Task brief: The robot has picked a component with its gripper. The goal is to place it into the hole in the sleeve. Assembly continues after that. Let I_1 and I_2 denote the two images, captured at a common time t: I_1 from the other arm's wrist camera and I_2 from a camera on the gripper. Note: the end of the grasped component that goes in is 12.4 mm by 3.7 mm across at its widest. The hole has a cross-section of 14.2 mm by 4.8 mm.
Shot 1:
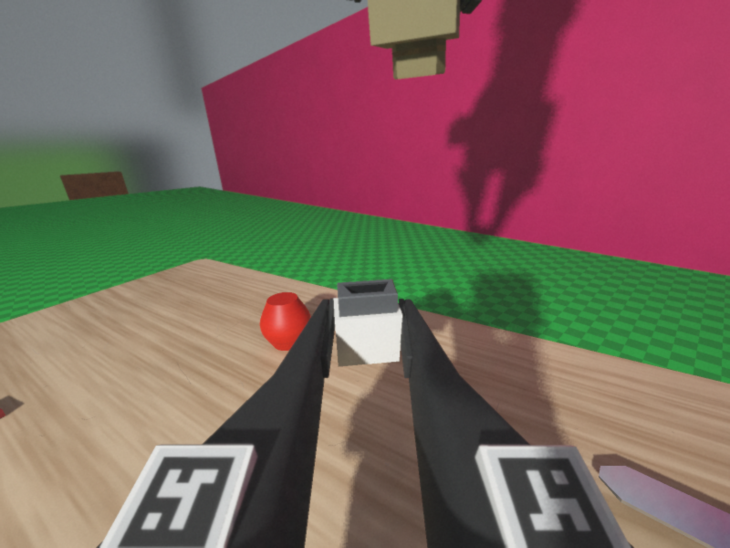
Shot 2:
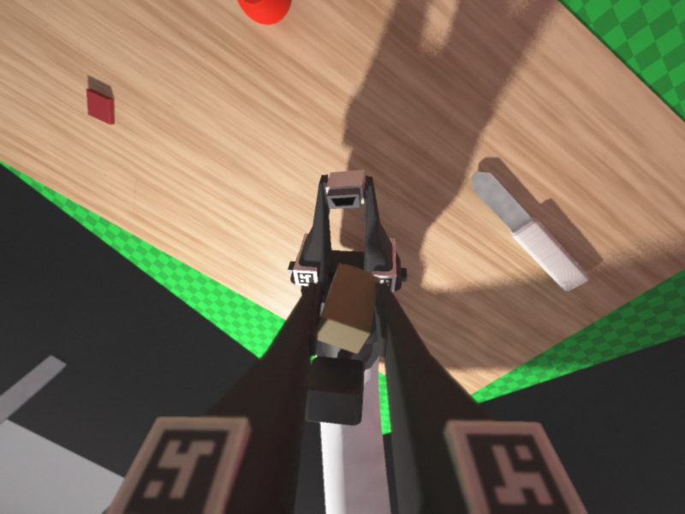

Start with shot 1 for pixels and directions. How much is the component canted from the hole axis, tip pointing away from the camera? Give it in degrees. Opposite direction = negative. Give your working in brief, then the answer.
If it were straight, the component would be seen about 91° from end-on
It's seen about 90° from end-on
Its rear end leans 91 - 90 = 1° towards the camera, so its tip points away from the camera
So: +1
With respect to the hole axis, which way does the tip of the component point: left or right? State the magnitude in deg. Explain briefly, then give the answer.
Tip at (417, 76)
10 mm back along its center line: (416, 23)
If it were straight, that would be at (421, 22)
The difference has a component of 4.5 px left
At about 4.6 px/mm, that's 4.5 / 4.6 = 1.0 mm
Its rear end leans asin(1.0 / 10) = 6° that way, so its tip points right
So: 6 deg right
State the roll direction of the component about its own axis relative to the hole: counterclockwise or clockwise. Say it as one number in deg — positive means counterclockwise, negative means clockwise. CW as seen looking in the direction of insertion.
-24
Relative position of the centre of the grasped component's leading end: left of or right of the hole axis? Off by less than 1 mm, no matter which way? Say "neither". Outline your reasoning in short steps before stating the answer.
Tip at (417, 76), hole at (366, 287)
Gap along the axis ≈ 59.3 mm
Pushed straight in, it lands at (403, 287)
Its miss has a component of 36.7 px right
Scale that way ≈ 3.01 px/mm
Offset = 36.7 / 3.01 = 12.2 mm
So: Right
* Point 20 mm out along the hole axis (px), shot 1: (366, 232)
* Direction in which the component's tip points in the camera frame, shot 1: [0.10, 0.85, 0.52]
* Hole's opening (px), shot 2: (343, 201)
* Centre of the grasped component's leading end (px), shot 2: (356, 270)
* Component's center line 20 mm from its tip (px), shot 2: (348, 305)
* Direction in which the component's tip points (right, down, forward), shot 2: [0.20, -0.64, 0.74]
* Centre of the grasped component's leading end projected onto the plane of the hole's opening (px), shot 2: (364, 202)
